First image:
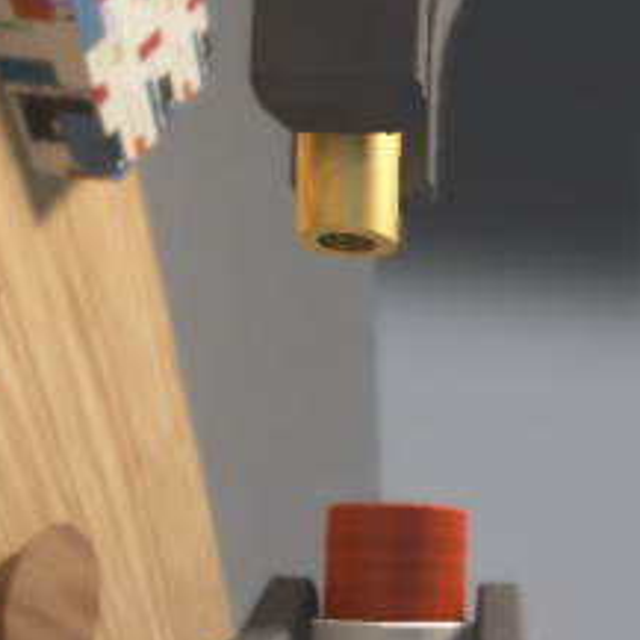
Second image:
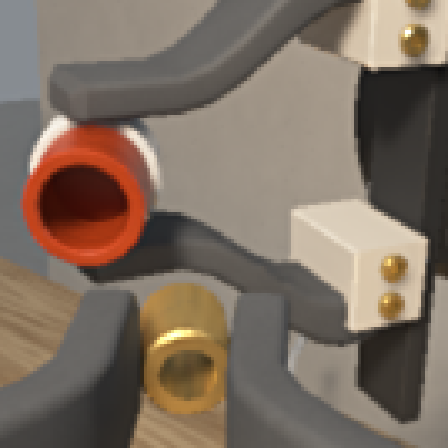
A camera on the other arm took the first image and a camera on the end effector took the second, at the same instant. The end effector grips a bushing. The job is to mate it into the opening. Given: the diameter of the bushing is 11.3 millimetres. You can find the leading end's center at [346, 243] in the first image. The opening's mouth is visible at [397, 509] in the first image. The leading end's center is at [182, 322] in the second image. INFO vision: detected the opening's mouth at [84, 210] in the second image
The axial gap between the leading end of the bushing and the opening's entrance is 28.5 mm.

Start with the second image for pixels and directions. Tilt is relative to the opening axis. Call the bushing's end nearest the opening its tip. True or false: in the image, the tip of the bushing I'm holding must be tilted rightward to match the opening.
True
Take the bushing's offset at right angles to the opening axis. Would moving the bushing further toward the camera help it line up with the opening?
Yes
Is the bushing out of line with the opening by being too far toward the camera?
No
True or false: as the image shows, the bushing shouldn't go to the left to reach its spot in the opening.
False
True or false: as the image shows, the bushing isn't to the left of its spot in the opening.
True
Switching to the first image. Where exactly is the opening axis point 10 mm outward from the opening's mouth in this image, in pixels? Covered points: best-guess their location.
[399, 433]
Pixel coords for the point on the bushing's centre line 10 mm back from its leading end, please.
[348, 150]
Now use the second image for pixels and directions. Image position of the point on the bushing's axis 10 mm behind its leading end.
[186, 358]
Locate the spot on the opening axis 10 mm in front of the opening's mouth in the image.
[75, 234]
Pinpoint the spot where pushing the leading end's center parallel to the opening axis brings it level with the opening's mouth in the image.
[189, 241]
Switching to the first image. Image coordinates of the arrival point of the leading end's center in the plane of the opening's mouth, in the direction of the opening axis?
[340, 495]
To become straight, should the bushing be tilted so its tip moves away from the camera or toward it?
It should be tilted so its tip moves toward the camera.
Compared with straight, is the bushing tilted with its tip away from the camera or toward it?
It's tilted with its tip away from the camera.
